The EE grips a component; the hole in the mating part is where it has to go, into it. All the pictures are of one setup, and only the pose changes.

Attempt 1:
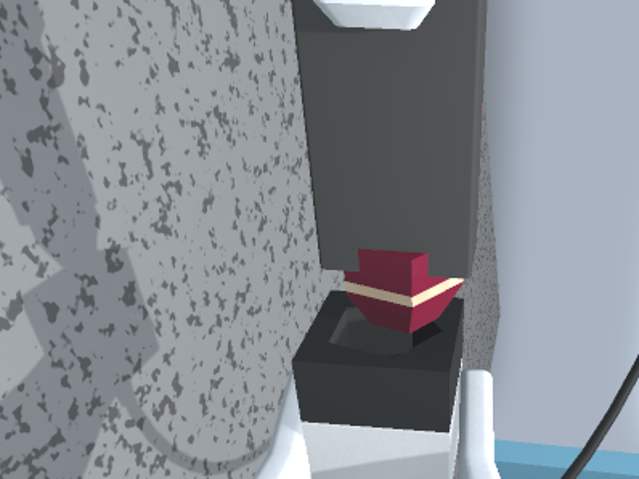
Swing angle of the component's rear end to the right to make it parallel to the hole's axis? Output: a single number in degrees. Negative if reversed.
0

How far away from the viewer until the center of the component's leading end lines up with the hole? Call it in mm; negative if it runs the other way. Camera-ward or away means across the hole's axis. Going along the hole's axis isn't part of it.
0

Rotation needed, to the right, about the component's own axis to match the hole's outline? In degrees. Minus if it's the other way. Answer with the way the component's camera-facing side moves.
0

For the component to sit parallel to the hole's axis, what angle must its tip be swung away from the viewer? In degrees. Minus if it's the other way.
-1

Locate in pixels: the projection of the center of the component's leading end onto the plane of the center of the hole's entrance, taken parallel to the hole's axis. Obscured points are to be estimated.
[403, 328]

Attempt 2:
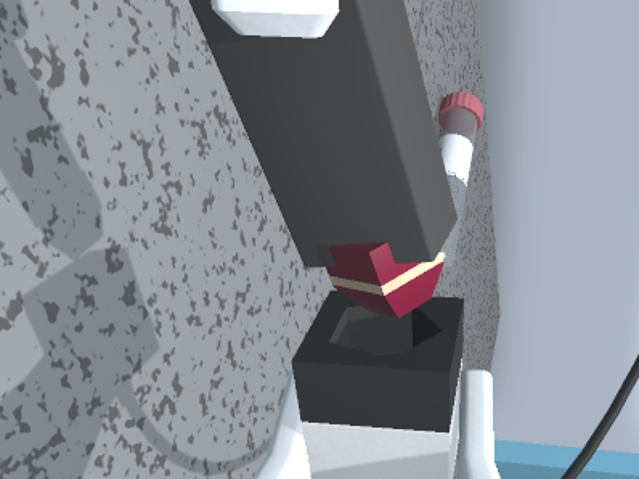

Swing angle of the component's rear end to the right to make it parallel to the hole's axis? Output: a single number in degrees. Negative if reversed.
14

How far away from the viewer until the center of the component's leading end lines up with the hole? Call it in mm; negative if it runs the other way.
-3

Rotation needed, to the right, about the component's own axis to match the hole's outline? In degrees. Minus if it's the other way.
12

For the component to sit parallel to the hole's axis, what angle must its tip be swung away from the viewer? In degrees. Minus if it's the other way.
-3

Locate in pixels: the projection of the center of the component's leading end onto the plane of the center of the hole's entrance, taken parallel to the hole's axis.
[400, 314]

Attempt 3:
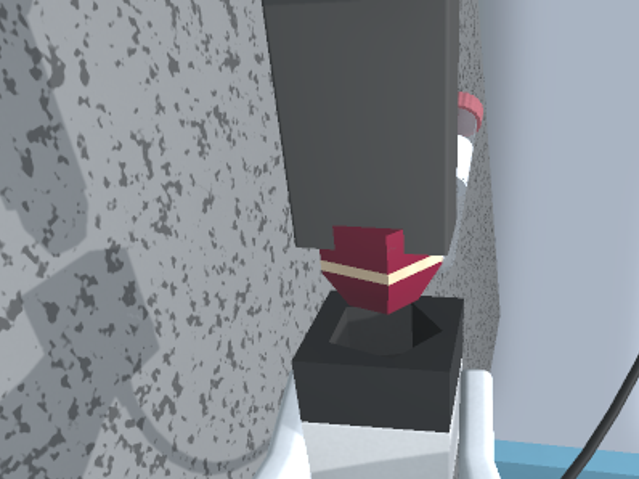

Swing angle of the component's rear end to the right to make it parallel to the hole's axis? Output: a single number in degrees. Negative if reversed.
0

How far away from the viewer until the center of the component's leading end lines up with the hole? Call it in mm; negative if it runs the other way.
0

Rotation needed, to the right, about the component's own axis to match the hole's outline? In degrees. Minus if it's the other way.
0

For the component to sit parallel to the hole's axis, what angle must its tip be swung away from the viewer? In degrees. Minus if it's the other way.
0

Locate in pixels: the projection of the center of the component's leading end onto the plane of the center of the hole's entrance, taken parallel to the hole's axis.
[384, 327]

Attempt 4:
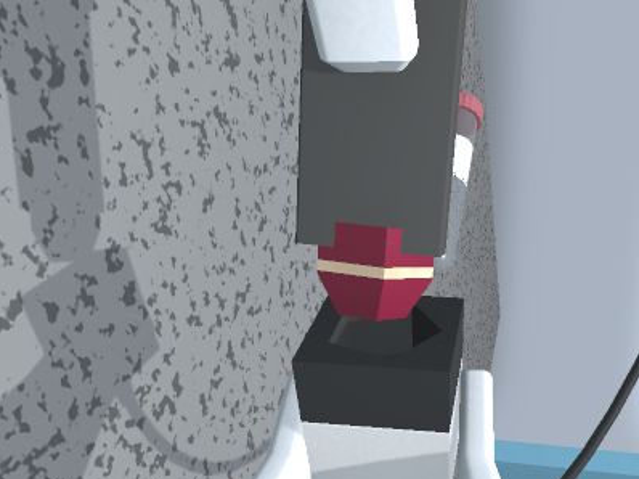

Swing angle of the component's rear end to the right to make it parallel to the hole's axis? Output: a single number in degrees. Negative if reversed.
-7

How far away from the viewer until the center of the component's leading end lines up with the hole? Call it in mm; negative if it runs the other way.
0

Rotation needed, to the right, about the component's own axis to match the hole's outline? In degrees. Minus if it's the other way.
-3

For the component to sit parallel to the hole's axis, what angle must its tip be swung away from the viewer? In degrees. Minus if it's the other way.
20

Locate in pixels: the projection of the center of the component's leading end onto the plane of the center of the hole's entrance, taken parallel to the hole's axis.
[371, 326]

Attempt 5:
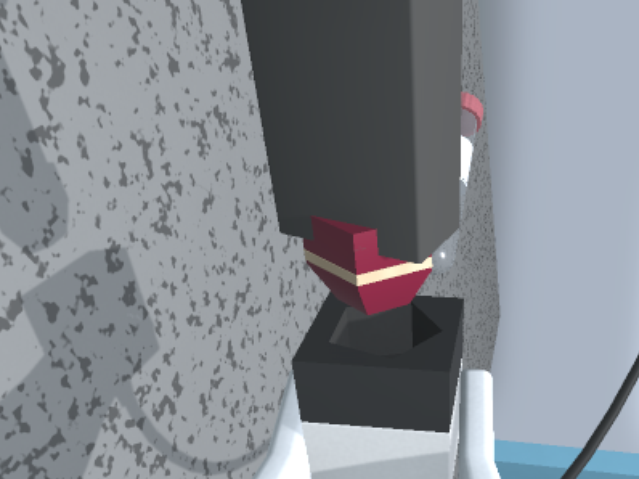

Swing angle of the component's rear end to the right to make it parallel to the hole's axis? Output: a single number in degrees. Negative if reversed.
1

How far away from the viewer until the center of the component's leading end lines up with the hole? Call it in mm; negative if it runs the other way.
4

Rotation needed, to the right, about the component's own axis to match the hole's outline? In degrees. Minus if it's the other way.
18

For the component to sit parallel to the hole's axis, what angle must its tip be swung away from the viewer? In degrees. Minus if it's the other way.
-2

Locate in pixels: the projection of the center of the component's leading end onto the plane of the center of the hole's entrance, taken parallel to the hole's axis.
[379, 343]

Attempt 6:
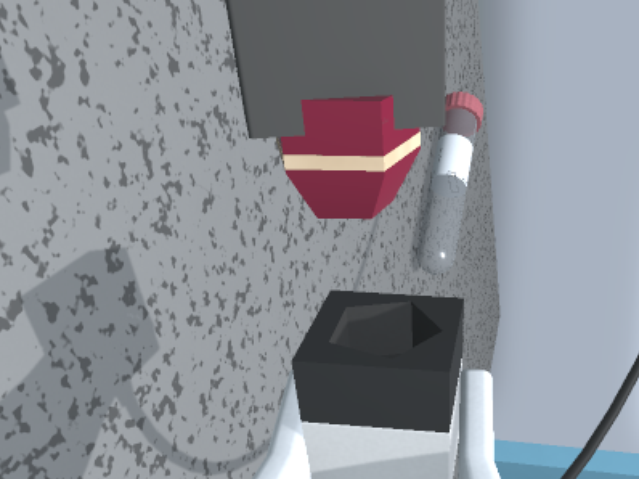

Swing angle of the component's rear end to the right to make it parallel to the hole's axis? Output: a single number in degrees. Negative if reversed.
0

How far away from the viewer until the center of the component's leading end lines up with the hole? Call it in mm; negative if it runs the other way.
9

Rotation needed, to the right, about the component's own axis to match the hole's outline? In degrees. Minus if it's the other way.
-23

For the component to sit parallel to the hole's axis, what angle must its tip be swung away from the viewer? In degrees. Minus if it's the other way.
0

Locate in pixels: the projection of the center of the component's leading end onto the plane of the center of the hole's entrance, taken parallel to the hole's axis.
[363, 364]
